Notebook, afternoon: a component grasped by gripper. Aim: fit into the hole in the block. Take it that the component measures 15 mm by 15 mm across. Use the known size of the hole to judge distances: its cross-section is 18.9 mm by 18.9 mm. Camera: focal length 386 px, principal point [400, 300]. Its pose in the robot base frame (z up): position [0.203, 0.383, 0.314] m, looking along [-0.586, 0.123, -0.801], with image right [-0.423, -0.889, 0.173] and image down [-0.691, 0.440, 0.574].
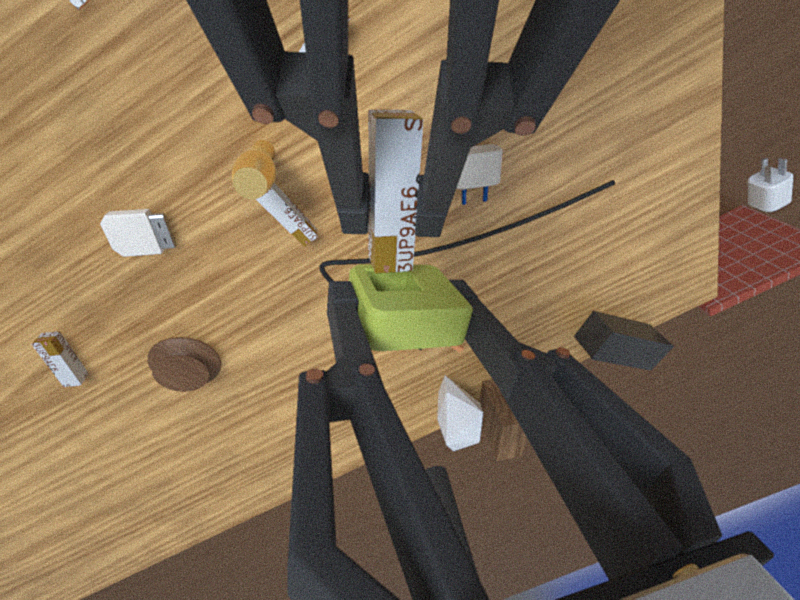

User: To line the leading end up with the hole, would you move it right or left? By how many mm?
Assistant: 2.5 mm right
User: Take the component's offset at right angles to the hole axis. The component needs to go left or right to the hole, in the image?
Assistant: Right
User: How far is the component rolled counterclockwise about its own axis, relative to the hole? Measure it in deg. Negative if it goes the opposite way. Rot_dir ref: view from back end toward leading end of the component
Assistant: -4.5
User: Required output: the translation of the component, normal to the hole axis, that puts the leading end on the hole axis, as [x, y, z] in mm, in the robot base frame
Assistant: [-1.6, -2.2, -0.7]
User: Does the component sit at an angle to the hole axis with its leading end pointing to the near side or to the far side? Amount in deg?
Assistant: 6.1° to the far side
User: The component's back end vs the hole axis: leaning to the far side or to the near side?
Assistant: Near side
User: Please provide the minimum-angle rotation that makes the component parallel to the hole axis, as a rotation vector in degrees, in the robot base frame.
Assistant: [2, 4, -7]
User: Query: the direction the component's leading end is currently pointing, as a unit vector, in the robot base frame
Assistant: [-0.88, 0.47, 0.01]
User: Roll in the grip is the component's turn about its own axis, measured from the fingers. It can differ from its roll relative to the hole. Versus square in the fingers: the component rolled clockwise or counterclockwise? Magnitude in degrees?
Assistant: 12.5° counterclockwise
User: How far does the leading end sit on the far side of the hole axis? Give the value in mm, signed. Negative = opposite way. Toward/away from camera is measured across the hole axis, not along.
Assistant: -1.3
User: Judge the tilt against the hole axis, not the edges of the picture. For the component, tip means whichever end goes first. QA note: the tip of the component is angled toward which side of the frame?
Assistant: Right
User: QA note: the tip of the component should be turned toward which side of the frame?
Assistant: Left
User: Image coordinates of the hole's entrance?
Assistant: [393, 279]
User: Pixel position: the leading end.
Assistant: [389, 263]
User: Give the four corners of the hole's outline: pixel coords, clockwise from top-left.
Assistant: [366, 269], [407, 269], [422, 289], [377, 290]
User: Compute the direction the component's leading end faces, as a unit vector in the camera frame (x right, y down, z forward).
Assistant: [-0.04, 0.82, 0.57]
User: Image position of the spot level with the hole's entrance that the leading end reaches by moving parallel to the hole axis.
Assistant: [387, 279]
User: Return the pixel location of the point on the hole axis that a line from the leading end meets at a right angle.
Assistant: [396, 263]
